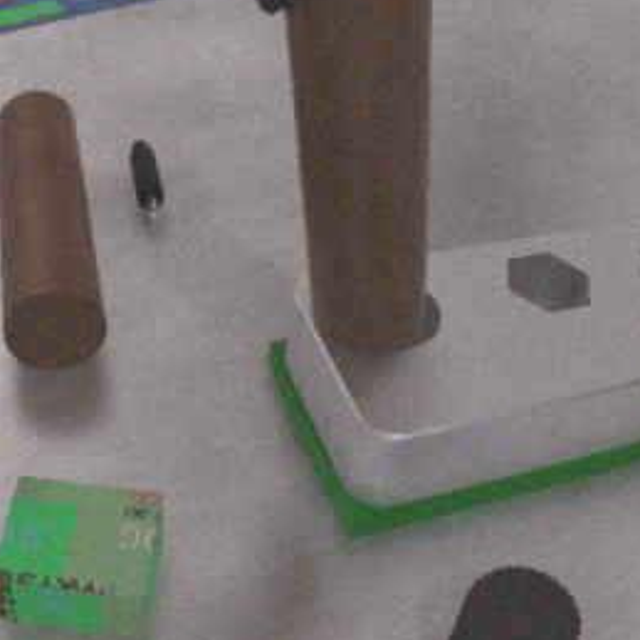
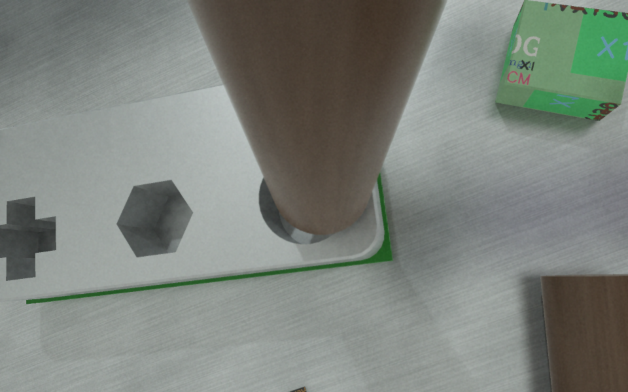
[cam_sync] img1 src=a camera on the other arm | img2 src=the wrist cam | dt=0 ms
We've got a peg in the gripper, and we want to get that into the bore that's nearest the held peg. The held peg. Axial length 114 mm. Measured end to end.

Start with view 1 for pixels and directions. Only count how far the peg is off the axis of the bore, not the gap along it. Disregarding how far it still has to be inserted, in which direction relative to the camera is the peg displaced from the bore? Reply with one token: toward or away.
toward

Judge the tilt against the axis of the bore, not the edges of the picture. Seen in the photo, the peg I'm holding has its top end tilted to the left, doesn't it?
Yes

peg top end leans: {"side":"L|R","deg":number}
{"side":"L","deg":7.3}

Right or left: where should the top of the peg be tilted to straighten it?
right

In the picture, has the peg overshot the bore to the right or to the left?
It has overshot to the left.

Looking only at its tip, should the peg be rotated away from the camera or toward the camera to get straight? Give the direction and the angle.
Toward the camera, 9.3°

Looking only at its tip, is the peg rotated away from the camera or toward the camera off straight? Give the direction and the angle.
Away from the camera, 9.3°
